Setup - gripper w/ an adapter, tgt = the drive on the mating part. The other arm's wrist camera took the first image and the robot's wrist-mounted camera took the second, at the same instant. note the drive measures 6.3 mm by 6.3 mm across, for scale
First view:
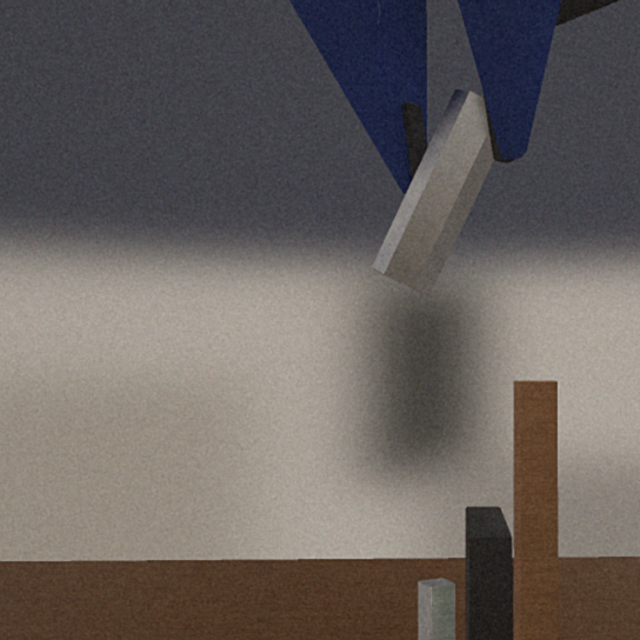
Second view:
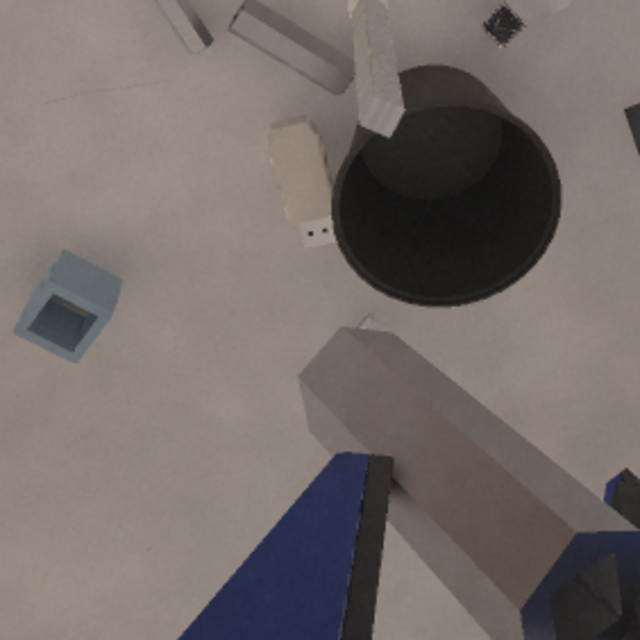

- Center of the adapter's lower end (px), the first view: [400, 282]
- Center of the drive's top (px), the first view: [436, 582]
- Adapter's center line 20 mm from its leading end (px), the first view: [438, 201]
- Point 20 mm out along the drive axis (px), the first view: [436, 492]
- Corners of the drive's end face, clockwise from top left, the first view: [417, 581], [442, 578], [455, 584], [429, 587]
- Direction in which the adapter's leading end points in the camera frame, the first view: [-0.43, 0.90, 0.09]
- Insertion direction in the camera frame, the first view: [0.00, 1.00, -0.03]
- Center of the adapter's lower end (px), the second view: [350, 379]
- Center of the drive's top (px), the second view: [382, 116]
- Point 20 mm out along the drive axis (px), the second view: [388, 166]
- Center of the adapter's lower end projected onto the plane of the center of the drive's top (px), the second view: [342, 139]
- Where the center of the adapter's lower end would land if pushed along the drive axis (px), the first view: [399, 581]
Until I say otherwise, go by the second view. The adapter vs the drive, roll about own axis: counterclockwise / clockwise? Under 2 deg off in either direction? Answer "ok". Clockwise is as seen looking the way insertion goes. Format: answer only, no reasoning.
Counterclockwise
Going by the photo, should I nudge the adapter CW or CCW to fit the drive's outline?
Nudge it 34° CW.
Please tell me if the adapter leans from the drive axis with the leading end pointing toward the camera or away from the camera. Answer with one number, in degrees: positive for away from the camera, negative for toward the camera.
8
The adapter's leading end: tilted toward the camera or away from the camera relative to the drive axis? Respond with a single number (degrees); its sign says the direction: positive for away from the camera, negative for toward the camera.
8
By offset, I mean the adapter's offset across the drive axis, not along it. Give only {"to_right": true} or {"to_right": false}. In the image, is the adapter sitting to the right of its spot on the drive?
{"to_right": false}
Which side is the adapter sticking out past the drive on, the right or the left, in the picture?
left
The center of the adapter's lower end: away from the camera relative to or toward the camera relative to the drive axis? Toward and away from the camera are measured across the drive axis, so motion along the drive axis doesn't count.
Away
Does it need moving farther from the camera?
No.
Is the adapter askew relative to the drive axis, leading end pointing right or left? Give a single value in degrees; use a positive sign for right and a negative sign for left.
-26
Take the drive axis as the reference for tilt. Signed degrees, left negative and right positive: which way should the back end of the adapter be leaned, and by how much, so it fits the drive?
-26°
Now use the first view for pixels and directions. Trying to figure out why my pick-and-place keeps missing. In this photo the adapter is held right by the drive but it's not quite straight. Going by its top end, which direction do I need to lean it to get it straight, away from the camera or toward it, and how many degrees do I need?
Away from the camera, 9°
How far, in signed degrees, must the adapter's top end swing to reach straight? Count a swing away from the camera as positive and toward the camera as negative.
+9°
